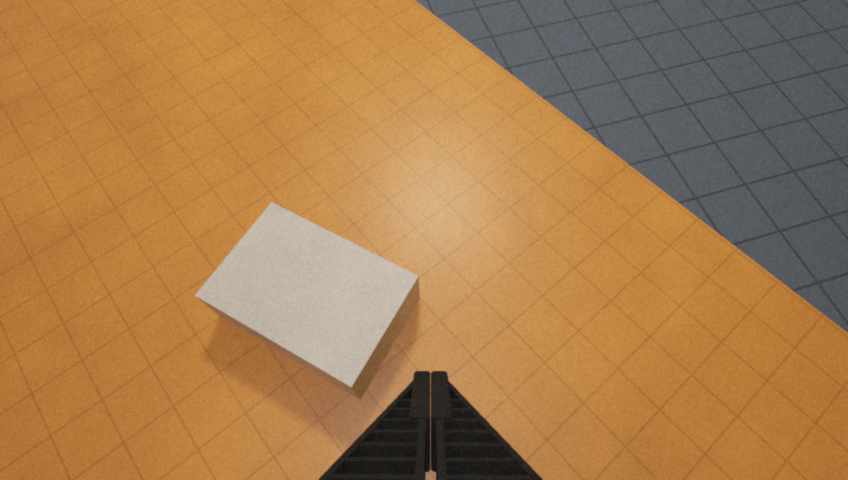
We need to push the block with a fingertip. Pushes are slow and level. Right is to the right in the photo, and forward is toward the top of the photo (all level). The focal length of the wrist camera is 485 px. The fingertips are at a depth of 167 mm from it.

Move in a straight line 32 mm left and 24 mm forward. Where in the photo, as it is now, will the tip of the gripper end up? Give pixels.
(342, 324)

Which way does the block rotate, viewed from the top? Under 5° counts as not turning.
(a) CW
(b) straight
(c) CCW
b
